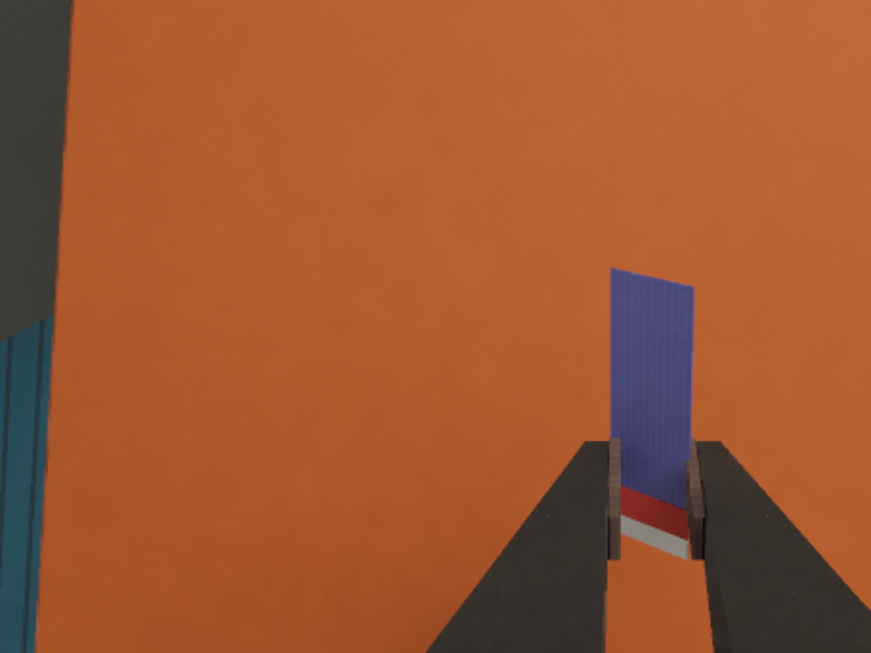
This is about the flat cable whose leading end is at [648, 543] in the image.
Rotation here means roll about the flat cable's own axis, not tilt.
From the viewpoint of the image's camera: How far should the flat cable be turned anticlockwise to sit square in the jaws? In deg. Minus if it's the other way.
32.0

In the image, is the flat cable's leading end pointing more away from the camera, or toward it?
Away
